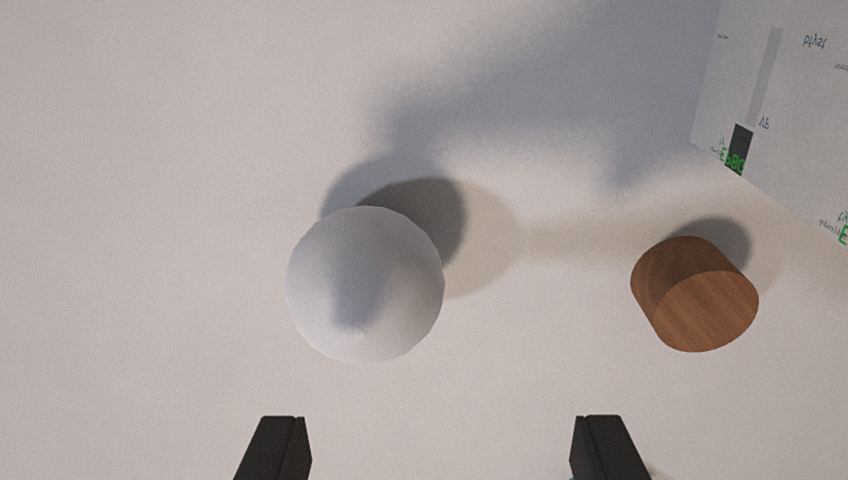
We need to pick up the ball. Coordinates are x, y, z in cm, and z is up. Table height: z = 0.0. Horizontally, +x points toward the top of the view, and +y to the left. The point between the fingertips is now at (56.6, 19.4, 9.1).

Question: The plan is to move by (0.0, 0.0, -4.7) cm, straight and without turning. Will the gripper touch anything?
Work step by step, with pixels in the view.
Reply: Path of the gripper's tip: (439, 437) to (438, 319)
Height above the table: 9.1 cm to 4.4 cm
After 3.8 cm, a finger hits the ball at (333, 332).
Answer: Yes.
